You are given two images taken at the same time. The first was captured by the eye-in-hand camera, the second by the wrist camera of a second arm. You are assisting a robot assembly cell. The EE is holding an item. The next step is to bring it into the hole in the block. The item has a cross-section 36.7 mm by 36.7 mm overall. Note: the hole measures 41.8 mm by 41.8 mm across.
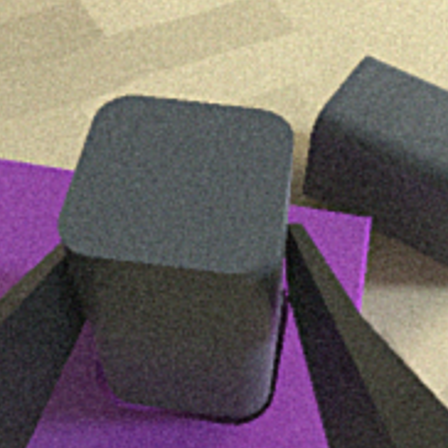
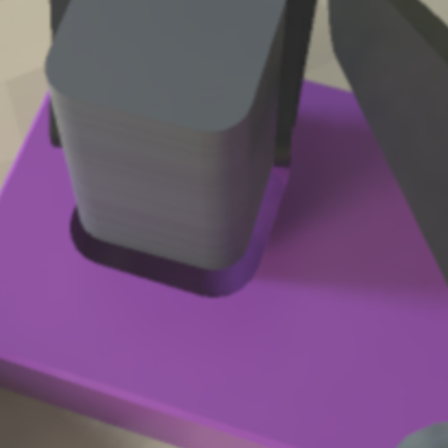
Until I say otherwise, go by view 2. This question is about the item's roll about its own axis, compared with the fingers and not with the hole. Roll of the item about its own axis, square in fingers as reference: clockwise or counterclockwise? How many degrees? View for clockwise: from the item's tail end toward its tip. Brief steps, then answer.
Across its tip, its midline runs from (99, 156) to (262, 199)
Square in the fingers, that would run from (95, 169) to (265, 185)
So it's rolled about 10° clockwise
Final answer: 10° clockwise
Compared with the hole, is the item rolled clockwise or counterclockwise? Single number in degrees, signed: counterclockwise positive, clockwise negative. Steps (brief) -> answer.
Across its tip, its midline runs from (99, 156) to (262, 199)
Matched to the hole, that would run from (100, 153) to (261, 201)
So it's rolled about 2° counterclockwise
Final answer: +2
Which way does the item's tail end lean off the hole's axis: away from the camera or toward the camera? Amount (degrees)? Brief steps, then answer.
Tip at (180, 177)
50 mm back along its center line: (170, 51)
If it were straight, that would be at (162, 52)
The difference has a component of 0.3 px away from the camera
At about 4.65 px/mm, that's 0.3 / 4.65 = 0.1 mm
Its tail end leans asin(0.1 / 50) = 0° that way
Final answer: 0°
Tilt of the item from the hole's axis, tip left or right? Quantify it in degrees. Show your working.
Tip at (180, 177)
50 mm back along its center line: (170, 51)
If it were straight, that would be at (162, 52)
The difference has a component of 7.5 px right
At about 5.53 px/mm, that's 7.5 / 5.53 = 1.4 mm
Its tail end leans asin(1.4 / 50) = 2° that way, so its tip points left
Final answer: 2° left
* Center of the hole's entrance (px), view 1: (195, 335)
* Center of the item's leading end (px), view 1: (197, 337)
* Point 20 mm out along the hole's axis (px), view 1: (193, 290)
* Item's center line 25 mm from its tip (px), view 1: (191, 280)
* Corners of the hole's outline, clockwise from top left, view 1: (132, 251), (294, 277), (268, 432), (84, 400)
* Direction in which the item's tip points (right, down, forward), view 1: [-0.04, 0.56, 0.83]
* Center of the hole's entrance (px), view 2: (182, 192)
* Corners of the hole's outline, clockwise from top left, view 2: (126, 87), (302, 136), (244, 309), (55, 251)
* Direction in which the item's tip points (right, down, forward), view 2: [0.00, 0.57, 0.82]
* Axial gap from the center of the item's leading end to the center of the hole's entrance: 2.9 mm
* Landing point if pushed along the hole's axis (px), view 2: (181, 183)
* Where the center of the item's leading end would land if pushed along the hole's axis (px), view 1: (197, 343)
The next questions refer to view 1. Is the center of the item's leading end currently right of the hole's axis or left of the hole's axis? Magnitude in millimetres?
0.4 mm right
